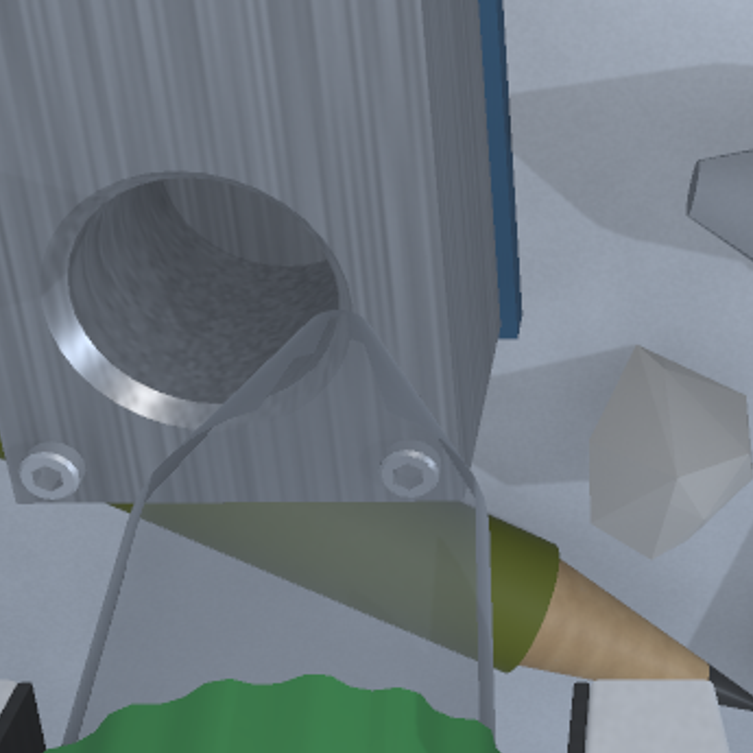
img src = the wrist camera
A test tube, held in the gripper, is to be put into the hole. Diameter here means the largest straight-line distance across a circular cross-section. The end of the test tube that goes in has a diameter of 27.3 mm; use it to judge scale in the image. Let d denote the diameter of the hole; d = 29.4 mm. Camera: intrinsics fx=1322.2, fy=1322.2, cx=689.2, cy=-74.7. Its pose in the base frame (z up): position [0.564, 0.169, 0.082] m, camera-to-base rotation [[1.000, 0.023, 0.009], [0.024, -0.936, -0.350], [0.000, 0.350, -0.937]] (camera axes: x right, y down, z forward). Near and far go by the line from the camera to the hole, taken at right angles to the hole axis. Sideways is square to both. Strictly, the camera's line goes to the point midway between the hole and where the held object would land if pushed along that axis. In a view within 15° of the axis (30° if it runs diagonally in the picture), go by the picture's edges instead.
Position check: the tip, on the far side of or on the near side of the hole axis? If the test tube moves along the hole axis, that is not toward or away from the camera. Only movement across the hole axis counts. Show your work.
Tip at [337, 339], hole at [197, 306]
Gap along the axis ≈ 15.5 mm
Pushed straight in, it lands at [373, 245]
Its miss has a component of 123.5 px to the near side
Scale that way ≈ 7.82 px/mm
Offset = 123.5 / 7.82 = 15.8 mm
=> Near side

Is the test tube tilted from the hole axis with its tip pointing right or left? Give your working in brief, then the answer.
Tip at [337, 339]
30 mm back along its center line: [303, 602]
If it were straight, that would be at [234, 603]
The difference has a component of 62.0 px right
At about 13.65 px/mm, that's 62.0 / 13.65 = 4.5 mm
Its back end leans asin(4.5 / 30) = 9° that way, so its tip points left
=> Left

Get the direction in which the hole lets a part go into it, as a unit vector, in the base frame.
[0.00, 0.00, -1.00]

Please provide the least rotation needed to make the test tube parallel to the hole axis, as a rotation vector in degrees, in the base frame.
[-1, -9, 0]

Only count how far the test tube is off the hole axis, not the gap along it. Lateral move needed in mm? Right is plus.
-14.0 mm

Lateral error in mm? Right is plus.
14.0 mm

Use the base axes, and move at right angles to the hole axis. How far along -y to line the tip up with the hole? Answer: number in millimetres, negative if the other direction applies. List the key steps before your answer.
Move right ≈ -14.0 mm, along [0.90, -0.43, 0.00]
Move to the far side ≈ 15.8 mm, along [-0.43, -0.90, 0.00]
y: -14.0 × -0.43 + 15.8 × -0.9 = -8.2 mm
=> 8.2

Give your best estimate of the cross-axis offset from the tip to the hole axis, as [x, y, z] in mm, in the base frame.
[-19.4, -8.2, 0.0]
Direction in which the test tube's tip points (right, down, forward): [-0.16, -0.36, 0.92]
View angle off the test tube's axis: 38°
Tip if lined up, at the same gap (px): [141, 405]
